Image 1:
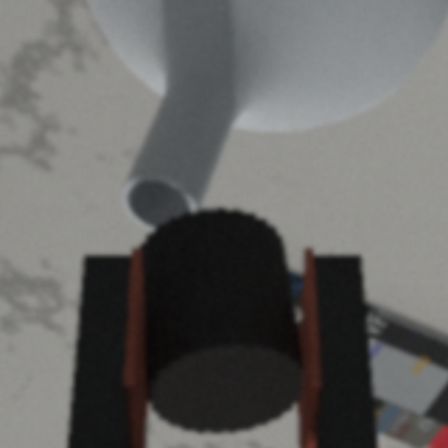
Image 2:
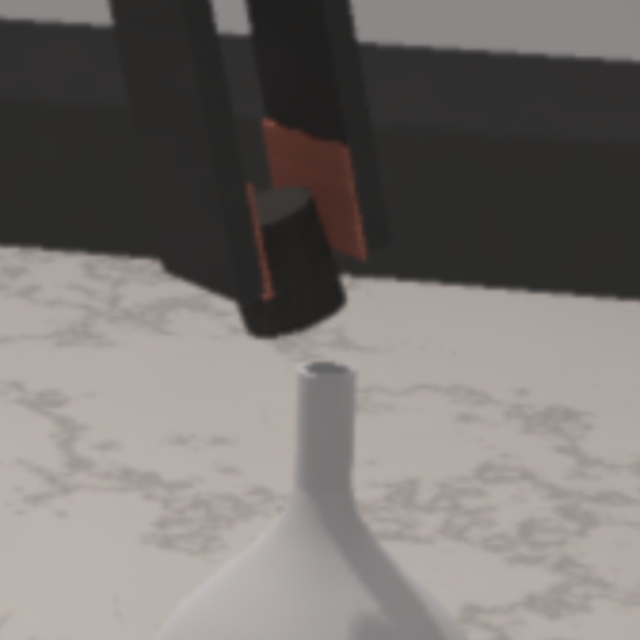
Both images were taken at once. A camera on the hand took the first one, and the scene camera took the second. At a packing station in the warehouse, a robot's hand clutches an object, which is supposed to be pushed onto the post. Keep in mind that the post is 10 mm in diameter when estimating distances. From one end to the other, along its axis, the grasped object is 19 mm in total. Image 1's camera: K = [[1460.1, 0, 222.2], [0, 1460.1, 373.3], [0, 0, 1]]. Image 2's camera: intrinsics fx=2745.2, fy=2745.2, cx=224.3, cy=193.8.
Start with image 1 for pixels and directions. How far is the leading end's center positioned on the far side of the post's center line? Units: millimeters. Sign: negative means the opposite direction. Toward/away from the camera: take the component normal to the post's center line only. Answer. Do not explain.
-7.1

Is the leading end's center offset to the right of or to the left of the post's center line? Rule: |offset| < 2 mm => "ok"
right

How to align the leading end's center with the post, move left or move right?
left

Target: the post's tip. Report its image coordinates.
(158, 205)

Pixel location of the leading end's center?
(210, 257)

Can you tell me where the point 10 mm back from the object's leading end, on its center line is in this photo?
(219, 326)

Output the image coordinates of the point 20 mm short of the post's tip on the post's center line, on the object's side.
(110, 320)

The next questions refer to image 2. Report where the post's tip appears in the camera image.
(327, 368)

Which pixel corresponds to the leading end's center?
(296, 314)

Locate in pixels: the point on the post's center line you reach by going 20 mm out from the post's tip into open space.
(332, 251)

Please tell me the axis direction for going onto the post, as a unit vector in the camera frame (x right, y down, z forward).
[-0.03, 0.98, 0.21]

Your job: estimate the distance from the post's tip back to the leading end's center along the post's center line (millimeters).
11.5

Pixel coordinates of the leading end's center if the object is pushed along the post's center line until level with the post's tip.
(294, 382)

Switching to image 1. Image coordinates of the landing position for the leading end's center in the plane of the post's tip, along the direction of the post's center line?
(234, 191)

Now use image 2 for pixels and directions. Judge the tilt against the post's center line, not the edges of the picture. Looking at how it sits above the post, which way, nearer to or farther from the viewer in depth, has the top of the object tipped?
Toward the viewer

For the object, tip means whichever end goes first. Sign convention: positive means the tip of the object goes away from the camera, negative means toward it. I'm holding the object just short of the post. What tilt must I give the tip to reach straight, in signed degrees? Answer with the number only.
-7

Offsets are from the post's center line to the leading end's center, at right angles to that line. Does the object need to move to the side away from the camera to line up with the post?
Yes
